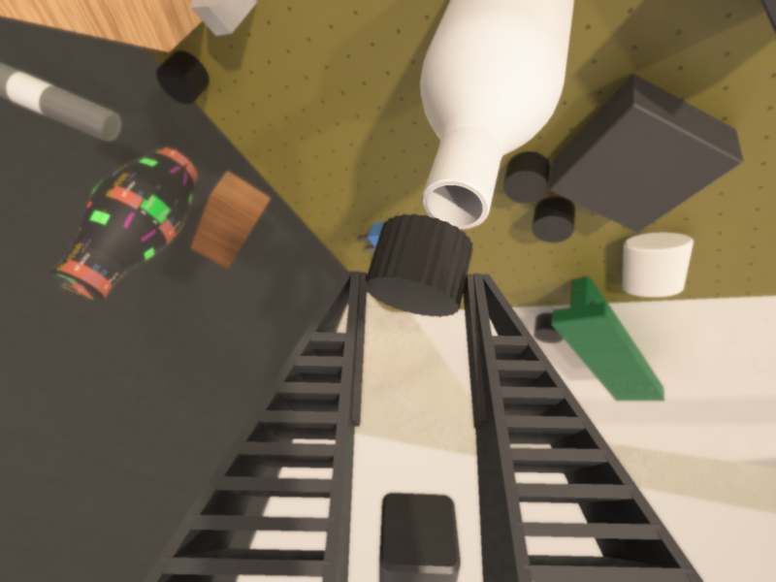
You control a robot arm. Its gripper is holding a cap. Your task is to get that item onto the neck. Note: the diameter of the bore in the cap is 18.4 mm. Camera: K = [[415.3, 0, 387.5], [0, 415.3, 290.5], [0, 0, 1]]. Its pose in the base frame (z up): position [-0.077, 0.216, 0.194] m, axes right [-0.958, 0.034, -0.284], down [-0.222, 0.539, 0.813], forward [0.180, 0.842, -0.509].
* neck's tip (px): (454, 206)
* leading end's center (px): (426, 239)
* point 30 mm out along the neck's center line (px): (425, 309)
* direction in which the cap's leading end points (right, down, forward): [0.26, -0.91, 0.33]
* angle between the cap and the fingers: 16.9 degrees
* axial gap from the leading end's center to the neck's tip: 7.8 mm
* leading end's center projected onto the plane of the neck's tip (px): (433, 217)

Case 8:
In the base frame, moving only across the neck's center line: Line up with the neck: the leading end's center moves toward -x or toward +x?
-x

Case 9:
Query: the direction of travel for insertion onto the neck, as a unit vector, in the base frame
[0.00, 0.00, -1.00]

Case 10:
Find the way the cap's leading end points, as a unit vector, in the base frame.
[0.01, -0.21, -0.98]

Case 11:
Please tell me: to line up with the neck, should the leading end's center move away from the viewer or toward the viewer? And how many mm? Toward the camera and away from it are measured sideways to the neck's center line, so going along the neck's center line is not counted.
5.6 mm toward

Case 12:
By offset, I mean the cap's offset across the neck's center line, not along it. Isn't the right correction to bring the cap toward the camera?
Yes

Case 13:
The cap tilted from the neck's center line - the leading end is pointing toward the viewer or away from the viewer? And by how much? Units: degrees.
11.8 degrees toward

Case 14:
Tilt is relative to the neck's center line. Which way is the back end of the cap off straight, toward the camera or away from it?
Away from the camera, by 11.8°.

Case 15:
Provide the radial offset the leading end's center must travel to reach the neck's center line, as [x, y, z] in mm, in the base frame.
[-4.8, -5.0, 0.0]
